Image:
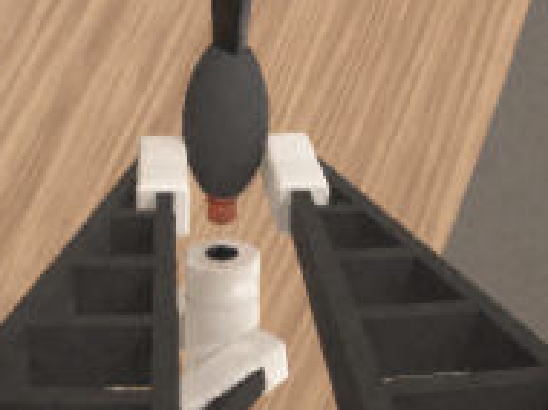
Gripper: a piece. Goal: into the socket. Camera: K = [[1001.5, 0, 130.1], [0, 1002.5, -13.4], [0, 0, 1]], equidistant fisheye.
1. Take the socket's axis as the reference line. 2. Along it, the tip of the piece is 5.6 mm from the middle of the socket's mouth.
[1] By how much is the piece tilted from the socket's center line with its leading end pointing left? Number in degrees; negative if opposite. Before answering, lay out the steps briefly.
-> Leading end at [221, 217]
30 mm back along its center line: [229, 47]
If it were straight, that would be at [221, 41]
The difference has a component of 7.4 px right
At about 6.44 px/mm, that's 7.4 / 6.44 = 1.1 mm
Its tail end leans asin(1.1 / 30) = 2° that way, so its leading end points left
=> 2
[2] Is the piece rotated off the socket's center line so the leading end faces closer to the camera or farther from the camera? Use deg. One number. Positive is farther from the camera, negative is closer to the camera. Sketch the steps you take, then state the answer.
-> If it were straight, the piece would be seen about 66° from end-on
It's seen about 60° from end-on
Its tail end leans 66 - 60 = 6° closer to the camera, so its leading end points farther from the camera
=> 6
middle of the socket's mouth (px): [221, 253]
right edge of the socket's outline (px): [237, 253]
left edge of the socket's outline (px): [205, 253]
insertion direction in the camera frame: [0.02, 0.98, 0.19]
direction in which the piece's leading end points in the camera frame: [-0.01, 0.96, 0.29]
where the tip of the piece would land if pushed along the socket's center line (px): [220, 248]
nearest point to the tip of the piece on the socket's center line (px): [221, 222]
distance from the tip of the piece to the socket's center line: 1.8 mm
